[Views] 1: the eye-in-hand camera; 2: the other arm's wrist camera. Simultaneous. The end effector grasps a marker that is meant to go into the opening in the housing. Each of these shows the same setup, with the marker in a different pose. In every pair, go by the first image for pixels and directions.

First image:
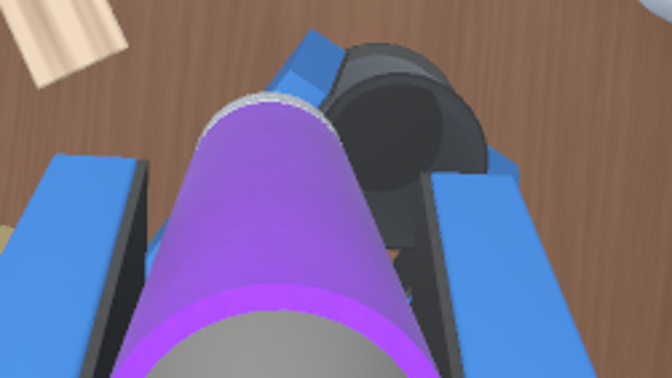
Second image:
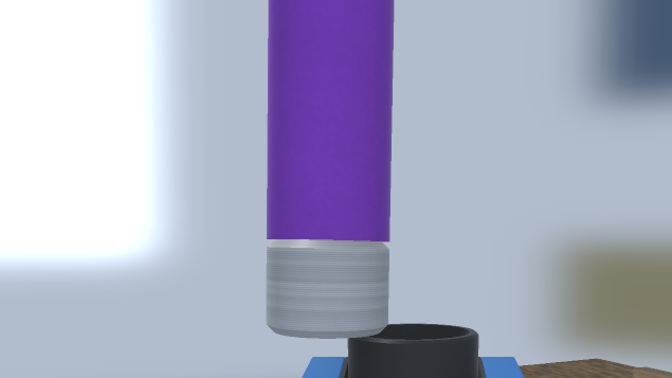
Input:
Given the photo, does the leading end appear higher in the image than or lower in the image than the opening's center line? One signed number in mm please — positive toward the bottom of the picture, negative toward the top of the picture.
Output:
0
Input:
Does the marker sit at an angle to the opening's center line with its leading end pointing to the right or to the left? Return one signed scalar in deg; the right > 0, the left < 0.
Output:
-1
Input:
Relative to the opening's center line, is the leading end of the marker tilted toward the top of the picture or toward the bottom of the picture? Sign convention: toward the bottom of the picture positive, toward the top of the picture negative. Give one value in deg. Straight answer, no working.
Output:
-1
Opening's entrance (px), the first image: (399, 161)
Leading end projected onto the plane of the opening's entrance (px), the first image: (269, 165)

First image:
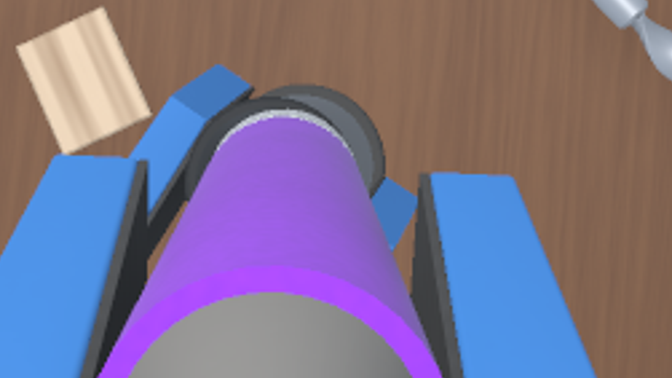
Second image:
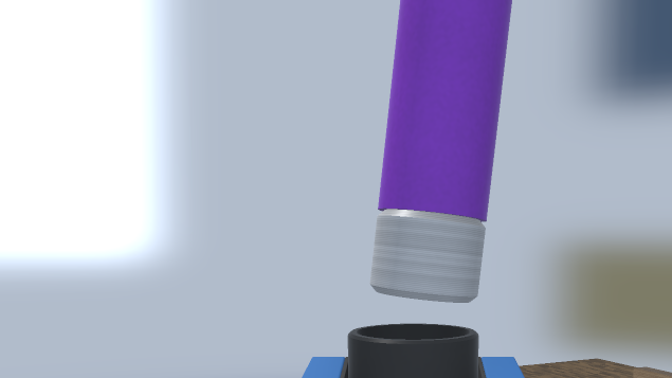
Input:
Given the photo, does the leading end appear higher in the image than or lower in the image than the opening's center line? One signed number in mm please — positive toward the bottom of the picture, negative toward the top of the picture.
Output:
0
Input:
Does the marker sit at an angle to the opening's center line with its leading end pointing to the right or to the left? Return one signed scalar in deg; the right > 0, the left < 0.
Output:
-5
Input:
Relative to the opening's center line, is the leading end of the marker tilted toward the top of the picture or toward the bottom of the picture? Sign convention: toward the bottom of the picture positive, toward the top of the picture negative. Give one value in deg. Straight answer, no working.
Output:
-3
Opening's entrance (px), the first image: (270, 184)
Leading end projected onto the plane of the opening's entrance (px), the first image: (288, 181)

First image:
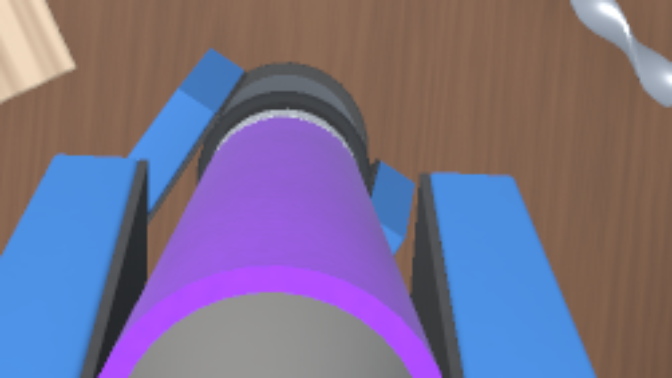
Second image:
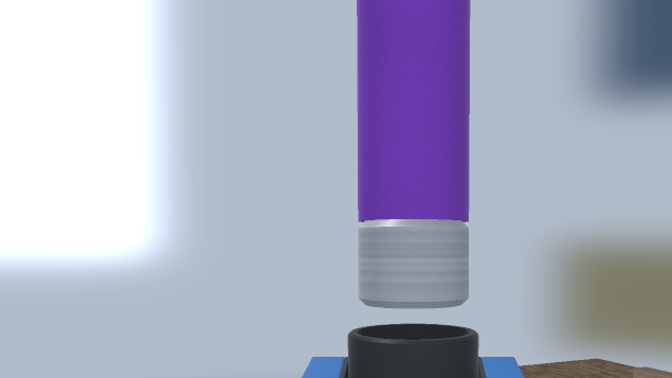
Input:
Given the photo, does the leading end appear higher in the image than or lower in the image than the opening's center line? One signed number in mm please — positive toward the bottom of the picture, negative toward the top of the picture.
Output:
0
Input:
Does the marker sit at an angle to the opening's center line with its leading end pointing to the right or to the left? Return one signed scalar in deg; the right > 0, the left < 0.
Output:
0
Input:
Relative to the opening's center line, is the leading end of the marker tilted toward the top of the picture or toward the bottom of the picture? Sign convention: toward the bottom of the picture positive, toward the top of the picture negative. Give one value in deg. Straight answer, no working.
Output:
0
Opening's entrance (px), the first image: (283, 178)
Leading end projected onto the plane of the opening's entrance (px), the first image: (283, 179)

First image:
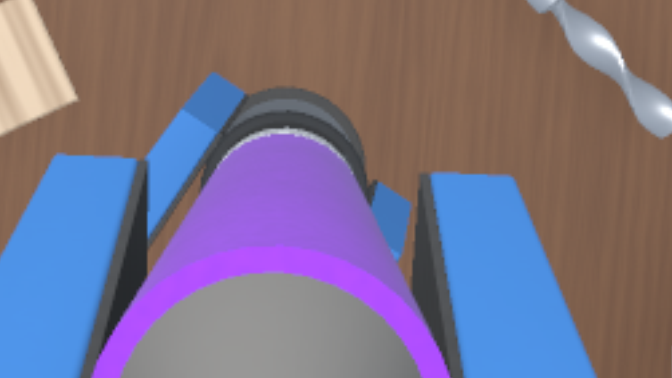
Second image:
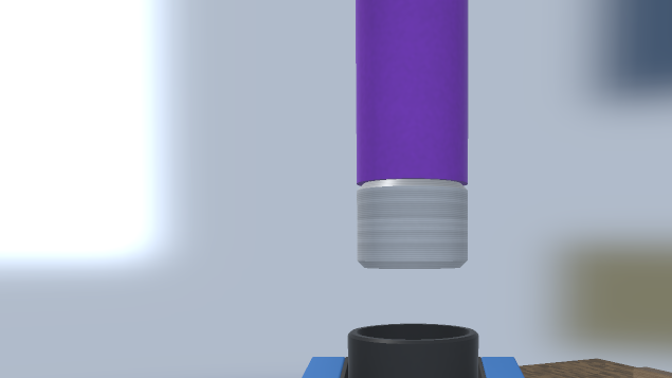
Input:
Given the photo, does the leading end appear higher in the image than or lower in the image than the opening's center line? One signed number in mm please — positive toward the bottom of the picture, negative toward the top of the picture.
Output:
0
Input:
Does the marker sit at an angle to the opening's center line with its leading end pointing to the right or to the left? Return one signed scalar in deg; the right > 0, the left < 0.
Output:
0
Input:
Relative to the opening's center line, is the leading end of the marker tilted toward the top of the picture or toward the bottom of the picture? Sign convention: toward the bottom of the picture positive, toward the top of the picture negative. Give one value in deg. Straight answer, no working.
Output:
0
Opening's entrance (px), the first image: (284, 196)
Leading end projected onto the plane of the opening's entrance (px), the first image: (283, 194)

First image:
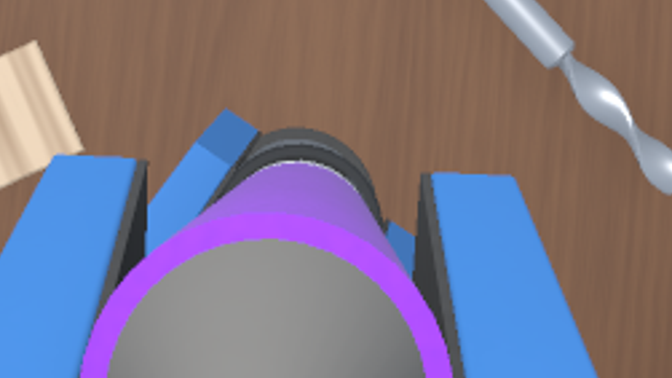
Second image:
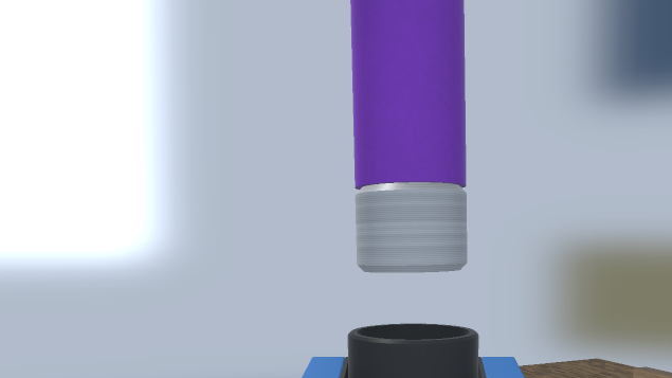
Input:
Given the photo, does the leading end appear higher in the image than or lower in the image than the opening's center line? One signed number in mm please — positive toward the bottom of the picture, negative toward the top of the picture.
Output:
0
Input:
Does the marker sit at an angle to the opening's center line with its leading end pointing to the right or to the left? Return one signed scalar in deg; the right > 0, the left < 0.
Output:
+1
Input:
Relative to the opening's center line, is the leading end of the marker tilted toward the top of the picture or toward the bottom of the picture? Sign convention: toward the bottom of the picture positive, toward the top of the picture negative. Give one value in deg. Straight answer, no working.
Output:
0
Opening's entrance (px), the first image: (297, 230)
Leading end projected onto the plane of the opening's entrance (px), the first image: (296, 229)

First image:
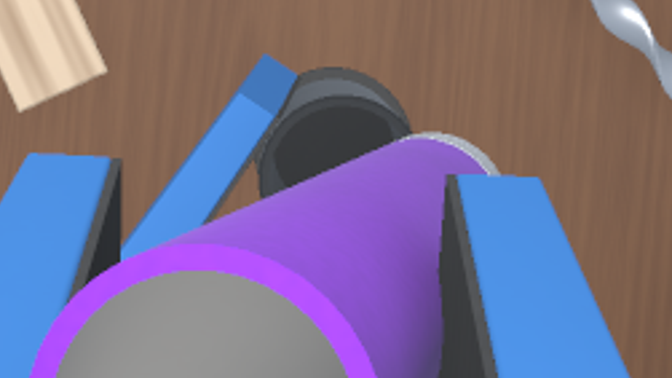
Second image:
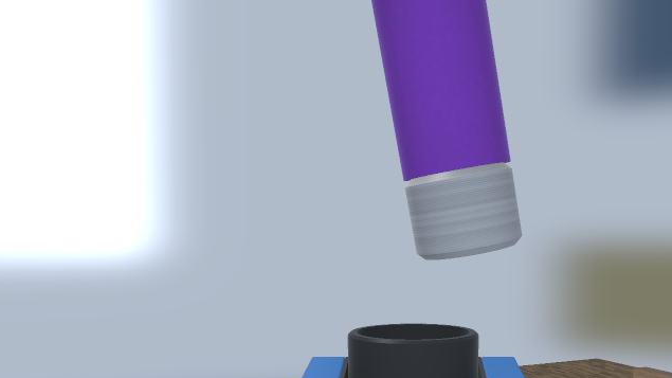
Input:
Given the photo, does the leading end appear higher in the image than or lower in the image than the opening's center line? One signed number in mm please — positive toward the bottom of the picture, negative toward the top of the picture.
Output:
+2
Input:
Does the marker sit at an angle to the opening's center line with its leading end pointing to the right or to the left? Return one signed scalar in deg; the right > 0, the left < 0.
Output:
+11
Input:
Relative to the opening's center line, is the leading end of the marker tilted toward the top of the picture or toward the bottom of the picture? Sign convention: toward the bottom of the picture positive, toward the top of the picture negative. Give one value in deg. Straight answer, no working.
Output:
+2
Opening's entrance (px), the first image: (342, 179)
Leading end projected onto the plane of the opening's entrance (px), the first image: (423, 194)
